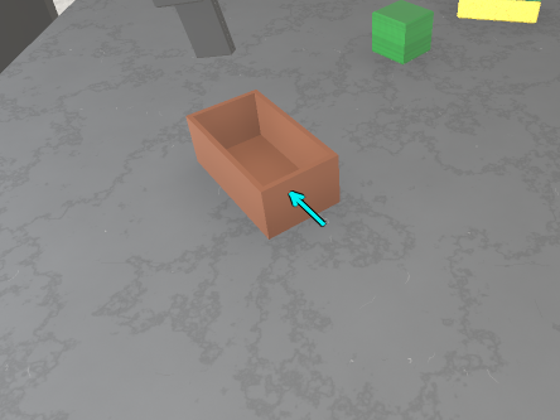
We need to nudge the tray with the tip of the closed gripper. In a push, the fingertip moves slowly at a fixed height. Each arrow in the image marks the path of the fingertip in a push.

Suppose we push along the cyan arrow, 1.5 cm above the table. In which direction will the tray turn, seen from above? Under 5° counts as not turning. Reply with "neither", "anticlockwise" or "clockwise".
neither
